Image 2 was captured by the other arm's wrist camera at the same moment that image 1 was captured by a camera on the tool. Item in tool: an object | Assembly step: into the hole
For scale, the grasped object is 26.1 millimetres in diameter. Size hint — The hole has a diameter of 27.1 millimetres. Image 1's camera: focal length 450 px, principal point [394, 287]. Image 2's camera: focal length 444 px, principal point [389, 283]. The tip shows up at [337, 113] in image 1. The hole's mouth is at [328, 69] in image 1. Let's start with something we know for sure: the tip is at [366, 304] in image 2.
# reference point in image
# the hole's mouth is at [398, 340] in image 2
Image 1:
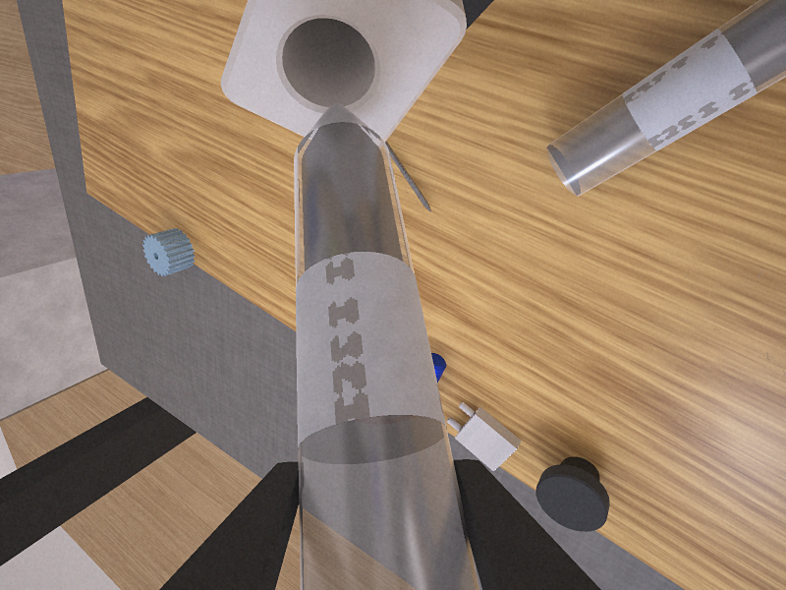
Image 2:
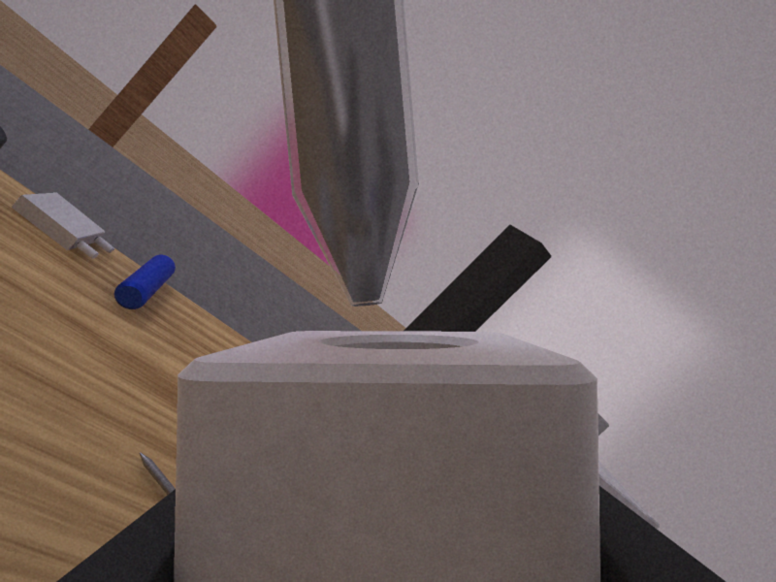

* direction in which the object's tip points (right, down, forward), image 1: [-0.14, -0.81, 0.57]
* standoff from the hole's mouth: 6.8 mm
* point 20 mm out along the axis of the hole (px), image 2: [398, 236]
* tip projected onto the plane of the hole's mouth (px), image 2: [366, 337]
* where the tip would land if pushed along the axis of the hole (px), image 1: [338, 100]
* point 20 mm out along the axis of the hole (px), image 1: [324, 111]
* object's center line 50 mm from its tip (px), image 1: [350, 236]
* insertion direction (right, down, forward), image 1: [-0.02, -0.83, 0.56]
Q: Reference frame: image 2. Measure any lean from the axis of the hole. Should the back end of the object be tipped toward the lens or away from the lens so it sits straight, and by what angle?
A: Away from the lens, 5°
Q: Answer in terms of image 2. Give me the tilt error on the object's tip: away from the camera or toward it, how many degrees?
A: Away from the camera, 5°
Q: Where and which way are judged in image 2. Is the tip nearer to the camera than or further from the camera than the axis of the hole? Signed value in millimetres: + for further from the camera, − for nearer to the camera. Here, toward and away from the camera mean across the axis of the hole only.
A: 7.8
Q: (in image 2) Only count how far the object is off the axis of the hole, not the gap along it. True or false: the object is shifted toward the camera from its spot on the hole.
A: False
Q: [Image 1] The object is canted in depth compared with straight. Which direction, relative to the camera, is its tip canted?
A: Away from the camera
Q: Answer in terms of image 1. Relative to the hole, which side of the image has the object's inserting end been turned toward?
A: Left
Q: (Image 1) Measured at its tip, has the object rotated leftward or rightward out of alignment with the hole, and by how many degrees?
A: Leftward, 6°
